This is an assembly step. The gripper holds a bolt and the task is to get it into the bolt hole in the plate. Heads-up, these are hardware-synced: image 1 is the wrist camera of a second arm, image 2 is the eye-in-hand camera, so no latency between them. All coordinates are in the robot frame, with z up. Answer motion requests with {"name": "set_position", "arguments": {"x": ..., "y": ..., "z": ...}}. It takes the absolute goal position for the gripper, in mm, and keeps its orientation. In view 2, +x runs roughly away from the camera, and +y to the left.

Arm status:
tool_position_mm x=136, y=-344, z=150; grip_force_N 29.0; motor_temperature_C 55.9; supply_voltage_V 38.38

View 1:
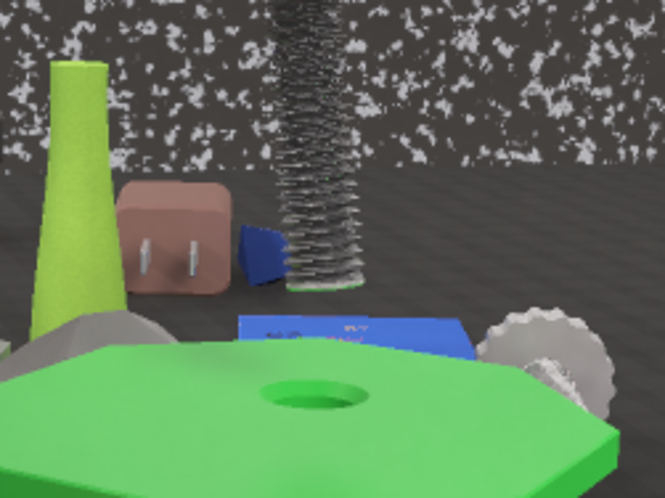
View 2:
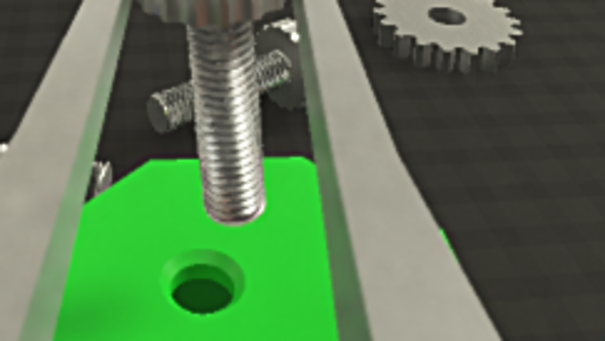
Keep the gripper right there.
{"name": "set_position", "arguments": {"x": 136, "y": -344, "z": 150}}
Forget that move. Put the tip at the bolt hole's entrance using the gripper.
{"name": "set_position", "arguments": {"x": 136, "y": -339, "z": 132}}
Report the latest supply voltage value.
38.38 V
